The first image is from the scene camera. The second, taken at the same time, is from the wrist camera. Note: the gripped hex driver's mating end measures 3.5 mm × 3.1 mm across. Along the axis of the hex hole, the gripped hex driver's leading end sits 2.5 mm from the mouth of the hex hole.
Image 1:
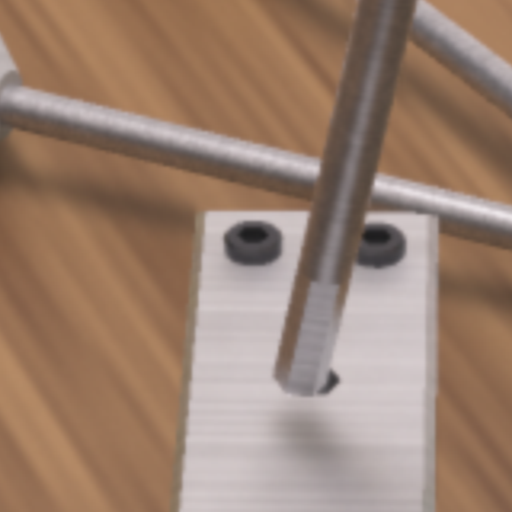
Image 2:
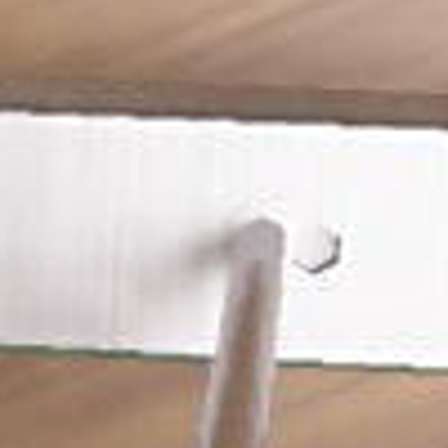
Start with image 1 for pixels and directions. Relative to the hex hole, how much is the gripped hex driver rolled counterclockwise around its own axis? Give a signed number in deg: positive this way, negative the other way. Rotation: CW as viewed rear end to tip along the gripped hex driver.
1
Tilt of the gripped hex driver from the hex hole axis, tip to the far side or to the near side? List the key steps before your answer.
If it were straight, the gripped hex driver would be seen about 54° from end-on
It's seen about 49° from end-on
Its rear end leans 54 - 49 = 5° to the near side, so its tip points to the far side
Final answer: far side
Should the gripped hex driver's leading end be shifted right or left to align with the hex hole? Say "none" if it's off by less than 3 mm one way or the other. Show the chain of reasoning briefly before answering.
Tip at x=298, y=382, hex hole at x=313, y=380
Gap along the axis ≈ 2.5 mm
Pushed straight in, it lands at x=299, y=413
Its miss has a component of 14.4 px left
Scale that way ≈ 15.21 px/mm
Offset = 14.4 / 15.21 = 0.9 mm
Final answer: none
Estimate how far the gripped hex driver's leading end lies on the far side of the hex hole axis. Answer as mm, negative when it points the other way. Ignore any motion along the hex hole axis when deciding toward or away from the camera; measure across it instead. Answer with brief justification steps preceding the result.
Tip at x=298, y=382, hex hole at x=313, y=380
Gap along the axis ≈ 2.5 mm
Pushed straight in, it lands at x=299, y=413
Its miss has a component of 33.0 px to the near side
Scale that way ≈ 8.97 px/mm
Offset = 33.0 / 8.97 = 3.7 mm
Final answer: -3.7
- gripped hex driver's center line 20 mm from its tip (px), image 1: x=353, y=145
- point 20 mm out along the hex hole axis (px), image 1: x=309, y=124
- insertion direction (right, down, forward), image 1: [-0.04, 0.77, 0.64]
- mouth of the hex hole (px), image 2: x=316, y=249
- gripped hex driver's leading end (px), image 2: x=263, y=239
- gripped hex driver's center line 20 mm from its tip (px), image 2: x=247, y=342
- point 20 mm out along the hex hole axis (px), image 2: x=343, y=291
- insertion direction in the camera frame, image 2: [0.07, -0.18, 0.98]
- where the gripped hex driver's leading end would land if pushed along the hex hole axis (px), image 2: x=260, y=234
